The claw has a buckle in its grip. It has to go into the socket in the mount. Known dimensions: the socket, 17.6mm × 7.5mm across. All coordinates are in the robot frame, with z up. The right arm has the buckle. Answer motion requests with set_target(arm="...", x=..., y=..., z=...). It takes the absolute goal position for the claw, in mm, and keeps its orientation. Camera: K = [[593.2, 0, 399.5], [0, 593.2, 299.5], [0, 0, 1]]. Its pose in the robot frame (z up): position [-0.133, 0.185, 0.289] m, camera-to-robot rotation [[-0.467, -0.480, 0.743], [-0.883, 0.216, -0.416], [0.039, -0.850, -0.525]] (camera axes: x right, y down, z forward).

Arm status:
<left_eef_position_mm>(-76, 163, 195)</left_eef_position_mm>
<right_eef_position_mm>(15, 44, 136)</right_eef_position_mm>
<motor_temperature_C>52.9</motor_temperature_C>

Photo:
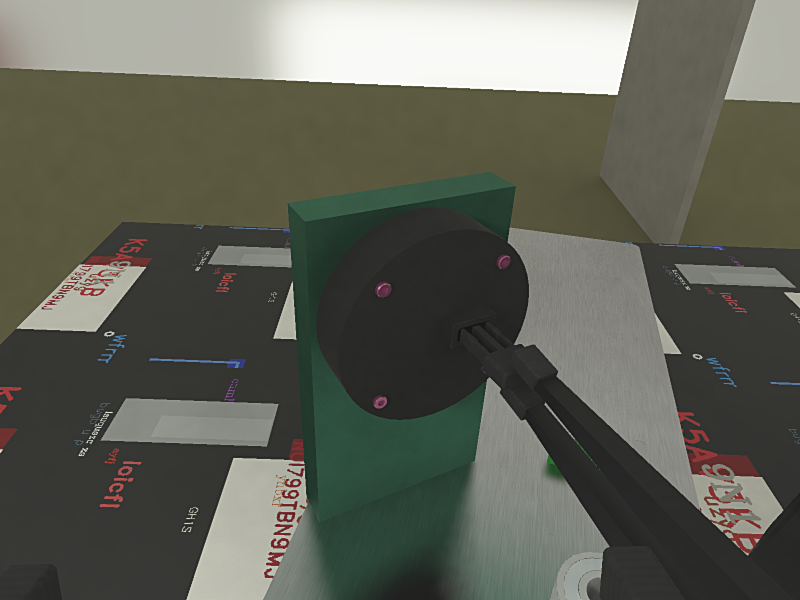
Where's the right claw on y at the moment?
44

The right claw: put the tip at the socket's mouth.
set_target(arm="right", x=15, y=44, z=136)

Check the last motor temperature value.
52.9 C
